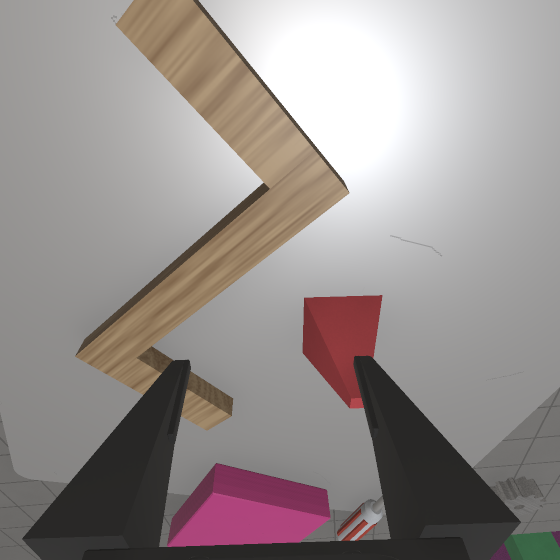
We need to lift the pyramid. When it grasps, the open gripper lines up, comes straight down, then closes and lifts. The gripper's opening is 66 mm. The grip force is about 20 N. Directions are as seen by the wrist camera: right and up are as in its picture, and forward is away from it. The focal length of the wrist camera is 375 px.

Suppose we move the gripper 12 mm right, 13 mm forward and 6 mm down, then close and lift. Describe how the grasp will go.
It's held firmly, and lifts cleanly.

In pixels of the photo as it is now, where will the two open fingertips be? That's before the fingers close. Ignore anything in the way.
[225, 369] and [376, 366]

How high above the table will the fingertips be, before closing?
28 mm

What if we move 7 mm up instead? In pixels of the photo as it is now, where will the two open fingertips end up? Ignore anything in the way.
[190, 344] and [353, 341]

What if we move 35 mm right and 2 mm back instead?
[277, 364] and [442, 360]

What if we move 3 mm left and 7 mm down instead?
[182, 381] and [345, 377]

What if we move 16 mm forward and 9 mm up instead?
[199, 335] and [346, 332]

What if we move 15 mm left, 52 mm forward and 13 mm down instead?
[186, 365] and [308, 363]

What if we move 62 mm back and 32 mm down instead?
[128, 553] and [403, 544]

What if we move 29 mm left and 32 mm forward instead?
[146, 348] and [281, 345]
